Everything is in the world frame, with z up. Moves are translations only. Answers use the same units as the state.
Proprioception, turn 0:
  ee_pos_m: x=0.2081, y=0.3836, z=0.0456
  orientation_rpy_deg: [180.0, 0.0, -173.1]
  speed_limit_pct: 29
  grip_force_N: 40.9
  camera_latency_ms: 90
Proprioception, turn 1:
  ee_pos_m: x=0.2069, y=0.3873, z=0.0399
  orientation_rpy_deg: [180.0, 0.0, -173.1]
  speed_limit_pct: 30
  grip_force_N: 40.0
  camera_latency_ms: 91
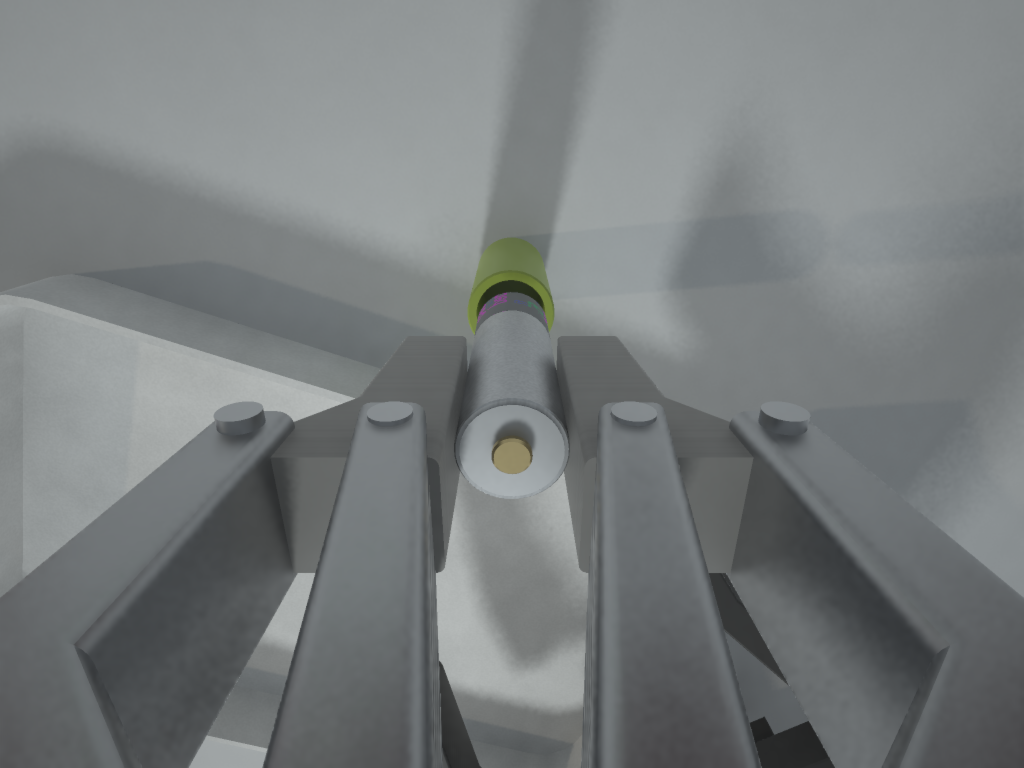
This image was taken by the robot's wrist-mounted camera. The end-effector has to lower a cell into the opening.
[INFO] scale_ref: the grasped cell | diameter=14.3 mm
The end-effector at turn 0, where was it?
x=0.2081, y=0.3836, z=0.0456
